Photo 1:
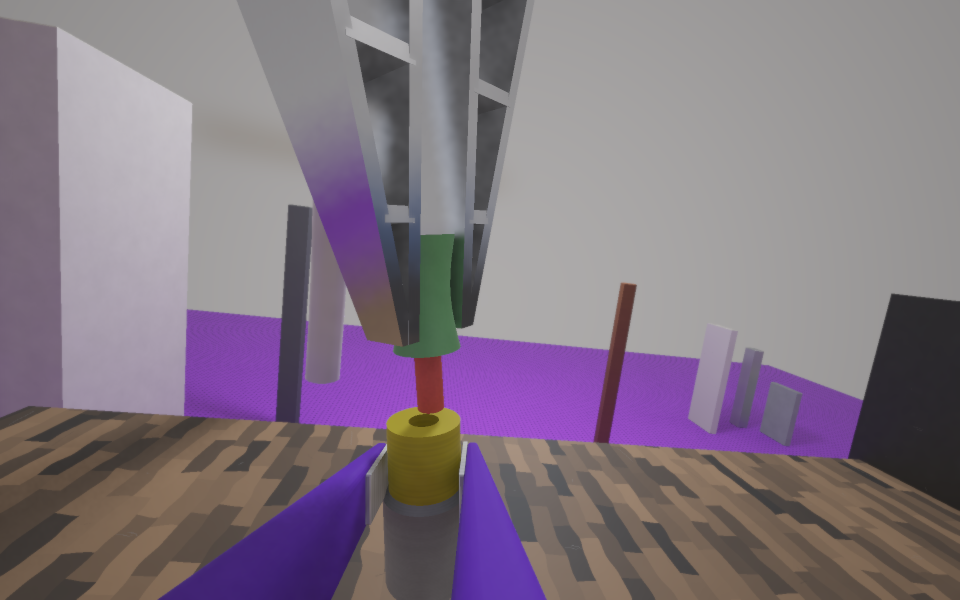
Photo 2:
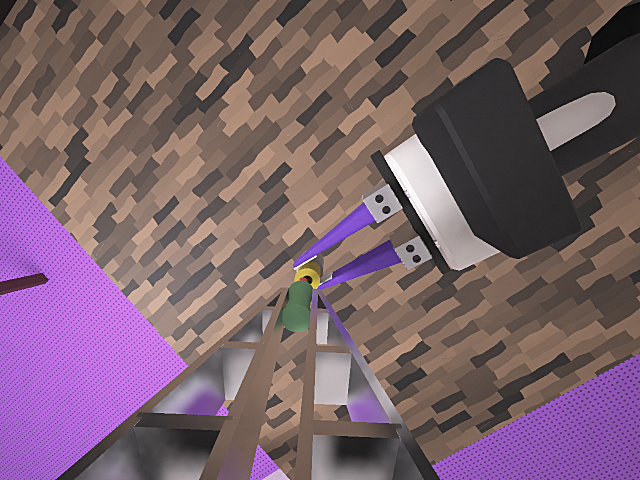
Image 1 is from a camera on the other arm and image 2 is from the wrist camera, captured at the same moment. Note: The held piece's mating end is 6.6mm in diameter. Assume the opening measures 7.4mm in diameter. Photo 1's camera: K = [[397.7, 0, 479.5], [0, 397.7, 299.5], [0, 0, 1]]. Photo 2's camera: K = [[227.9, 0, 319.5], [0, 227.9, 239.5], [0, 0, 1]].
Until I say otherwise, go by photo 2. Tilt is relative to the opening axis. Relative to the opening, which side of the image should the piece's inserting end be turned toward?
Right
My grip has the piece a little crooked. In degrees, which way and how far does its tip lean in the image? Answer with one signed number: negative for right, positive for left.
2°
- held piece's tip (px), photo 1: [431, 408]
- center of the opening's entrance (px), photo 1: [423, 420]
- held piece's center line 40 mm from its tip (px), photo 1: [420, 246]
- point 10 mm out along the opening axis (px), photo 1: [422, 380]
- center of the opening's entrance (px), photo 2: [307, 280]
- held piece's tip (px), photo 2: [303, 281]
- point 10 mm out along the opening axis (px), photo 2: [305, 286]
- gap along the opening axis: 2.2 mm
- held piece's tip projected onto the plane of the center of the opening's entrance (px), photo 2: [303, 280]
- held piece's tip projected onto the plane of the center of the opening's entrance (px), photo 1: [431, 416]
